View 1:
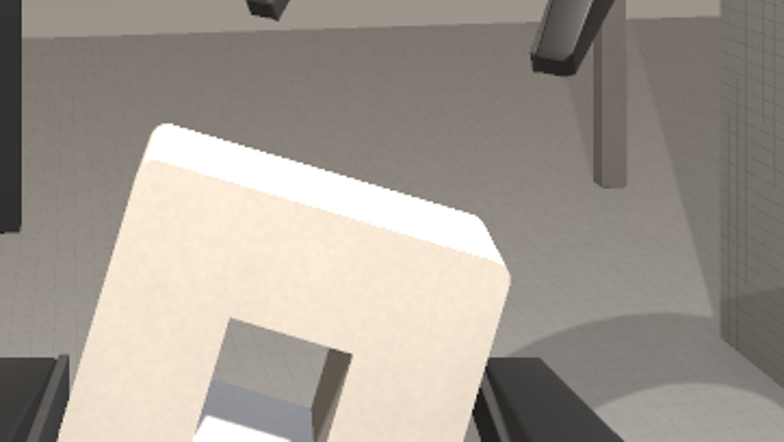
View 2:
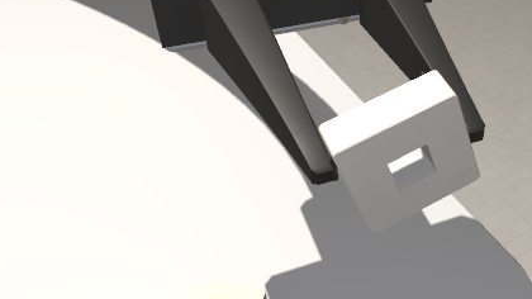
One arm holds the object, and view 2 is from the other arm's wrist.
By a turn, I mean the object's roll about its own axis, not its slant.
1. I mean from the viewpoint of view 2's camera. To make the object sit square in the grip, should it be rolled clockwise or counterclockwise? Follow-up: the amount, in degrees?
17° clockwise
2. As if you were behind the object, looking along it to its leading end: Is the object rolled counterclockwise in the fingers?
No
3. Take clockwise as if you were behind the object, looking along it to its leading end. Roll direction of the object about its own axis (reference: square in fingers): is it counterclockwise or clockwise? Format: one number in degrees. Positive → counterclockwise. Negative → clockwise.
-17
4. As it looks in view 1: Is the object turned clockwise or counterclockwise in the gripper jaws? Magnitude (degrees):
17° clockwise
